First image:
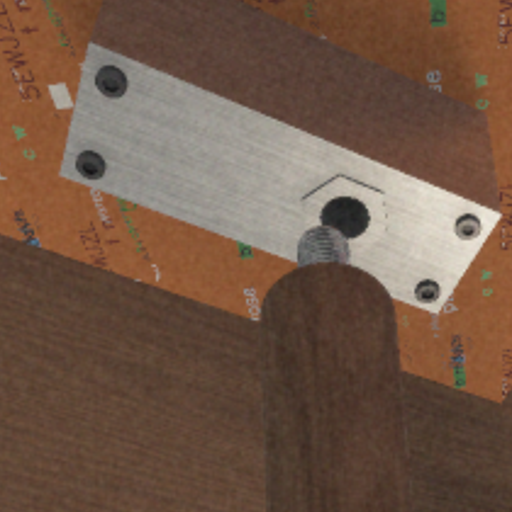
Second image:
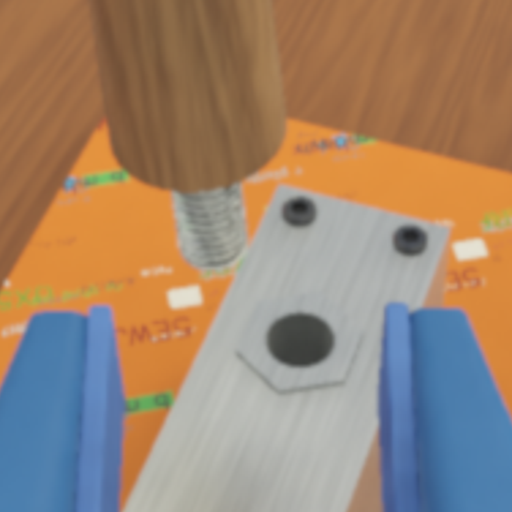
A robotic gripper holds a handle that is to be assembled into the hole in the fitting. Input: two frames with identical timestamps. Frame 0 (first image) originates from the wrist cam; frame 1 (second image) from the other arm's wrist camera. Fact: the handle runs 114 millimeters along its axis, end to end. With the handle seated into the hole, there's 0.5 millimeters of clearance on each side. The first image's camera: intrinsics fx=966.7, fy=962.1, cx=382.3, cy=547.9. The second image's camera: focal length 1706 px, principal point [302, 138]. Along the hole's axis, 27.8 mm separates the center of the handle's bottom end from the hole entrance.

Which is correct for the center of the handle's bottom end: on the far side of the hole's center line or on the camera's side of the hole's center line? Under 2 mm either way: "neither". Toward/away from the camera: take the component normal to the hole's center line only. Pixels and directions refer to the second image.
Camera's side
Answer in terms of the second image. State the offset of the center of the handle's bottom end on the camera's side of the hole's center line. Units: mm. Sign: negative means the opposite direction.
4
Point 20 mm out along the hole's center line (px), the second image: [300, 256]
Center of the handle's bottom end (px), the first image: [323, 247]
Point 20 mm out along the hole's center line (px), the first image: [344, 276]
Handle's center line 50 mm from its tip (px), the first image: [334, 427]
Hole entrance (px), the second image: [300, 339]
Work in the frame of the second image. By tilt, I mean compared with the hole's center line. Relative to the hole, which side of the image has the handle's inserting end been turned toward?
Right
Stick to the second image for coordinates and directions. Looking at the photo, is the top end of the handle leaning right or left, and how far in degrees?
Left, 4°
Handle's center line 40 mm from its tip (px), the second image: [184, 29]
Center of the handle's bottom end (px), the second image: [214, 247]
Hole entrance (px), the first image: [345, 218]
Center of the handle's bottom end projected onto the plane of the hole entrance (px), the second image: [220, 365]
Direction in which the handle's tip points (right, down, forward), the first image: [-0.08, -0.77, 0.64]
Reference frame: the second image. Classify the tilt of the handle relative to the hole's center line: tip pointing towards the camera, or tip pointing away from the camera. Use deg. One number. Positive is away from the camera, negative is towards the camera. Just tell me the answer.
-3
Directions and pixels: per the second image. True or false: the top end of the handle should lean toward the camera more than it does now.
True
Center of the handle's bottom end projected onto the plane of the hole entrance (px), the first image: [325, 164]
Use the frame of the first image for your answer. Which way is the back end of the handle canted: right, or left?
It's canted right.
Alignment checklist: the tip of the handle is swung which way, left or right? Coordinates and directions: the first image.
left
